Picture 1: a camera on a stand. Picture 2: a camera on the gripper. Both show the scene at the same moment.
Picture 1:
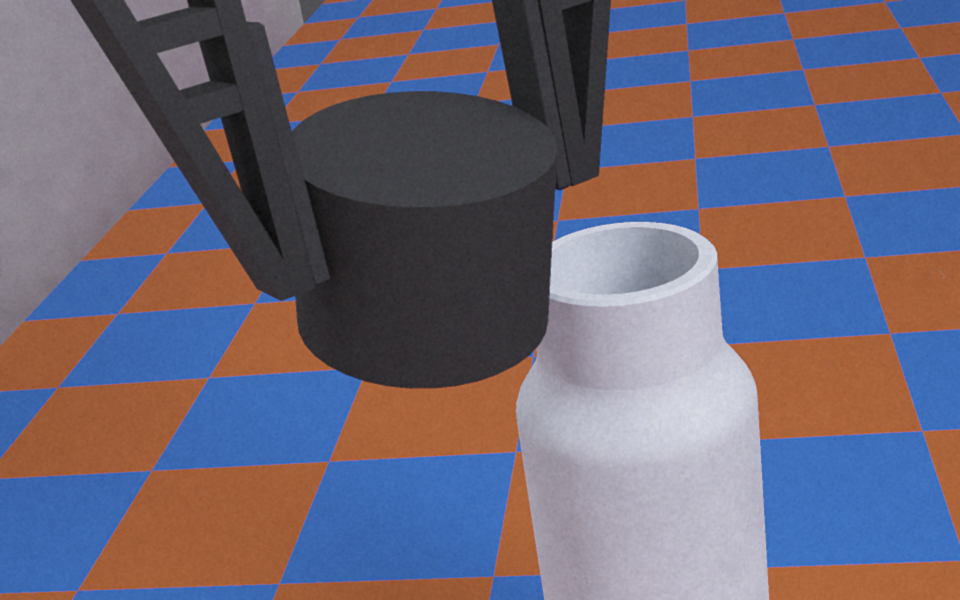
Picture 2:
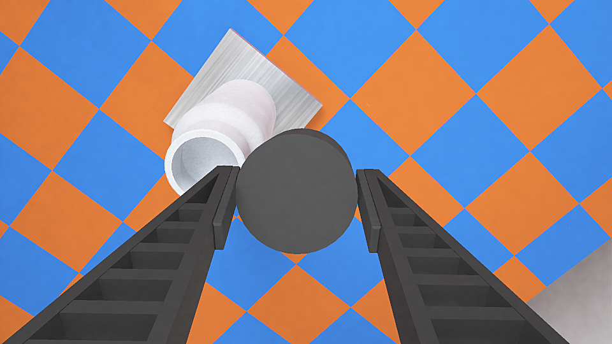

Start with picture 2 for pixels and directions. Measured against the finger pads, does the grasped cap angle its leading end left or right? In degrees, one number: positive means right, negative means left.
4
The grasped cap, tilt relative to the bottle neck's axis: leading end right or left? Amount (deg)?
7° right
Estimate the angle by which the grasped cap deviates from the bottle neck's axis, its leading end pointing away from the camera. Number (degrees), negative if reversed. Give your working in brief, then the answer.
Leading end at (302, 178)
20 mm back along its center line: (297, 190)
If it were straight, that would be at (302, 201)
The difference has a component of 8.7 px toward the camera
At about 3.02 px/mm, that's 8.7 / 3.02 = 2.9 mm
Its tail end leans asin(2.9 / 20) = 8° that way, so its leading end points away from the camera
=> 8
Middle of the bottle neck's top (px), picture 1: (620, 259)
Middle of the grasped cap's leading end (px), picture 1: (423, 316)
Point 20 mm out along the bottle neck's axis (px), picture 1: (607, 137)
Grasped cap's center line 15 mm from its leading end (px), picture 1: (422, 224)
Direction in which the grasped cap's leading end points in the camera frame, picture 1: [-0.01, 0.85, 0.53]
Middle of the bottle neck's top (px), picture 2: (205, 169)
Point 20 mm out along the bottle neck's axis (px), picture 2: (191, 190)
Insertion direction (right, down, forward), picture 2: [-0.01, -0.34, 0.94]
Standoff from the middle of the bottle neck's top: 3.5 mm
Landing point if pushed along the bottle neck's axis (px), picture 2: (302, 175)
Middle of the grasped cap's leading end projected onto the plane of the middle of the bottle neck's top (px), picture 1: (427, 338)
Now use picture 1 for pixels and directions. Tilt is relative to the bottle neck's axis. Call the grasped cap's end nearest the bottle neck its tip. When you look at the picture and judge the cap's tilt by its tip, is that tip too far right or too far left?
The tip is too far left.
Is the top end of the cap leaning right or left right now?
Right
